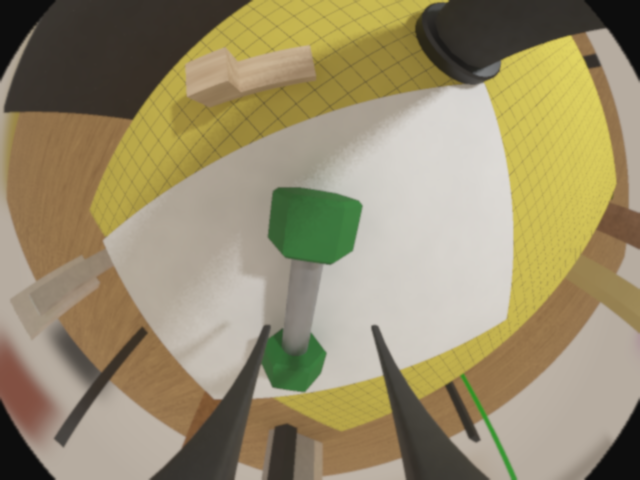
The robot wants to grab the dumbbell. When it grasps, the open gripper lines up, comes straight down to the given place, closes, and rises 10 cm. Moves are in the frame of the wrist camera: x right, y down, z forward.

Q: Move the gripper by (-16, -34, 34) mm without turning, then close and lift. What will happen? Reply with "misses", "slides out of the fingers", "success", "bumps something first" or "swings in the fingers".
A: swings in the fingers
